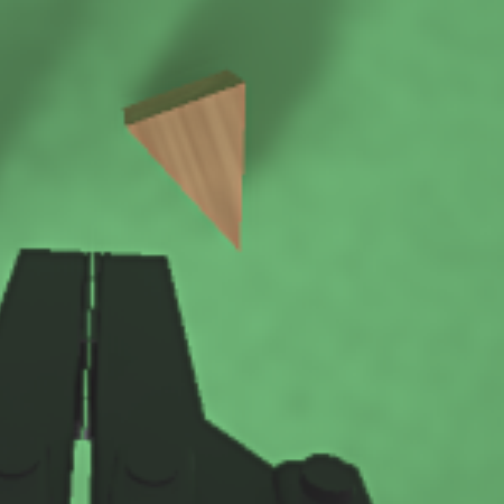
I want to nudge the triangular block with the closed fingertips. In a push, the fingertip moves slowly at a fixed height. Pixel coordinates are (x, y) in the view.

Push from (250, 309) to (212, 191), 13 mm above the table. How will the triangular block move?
It slides along with almost no turn.

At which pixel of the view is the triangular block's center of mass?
(197, 142)

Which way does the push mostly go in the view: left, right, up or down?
up
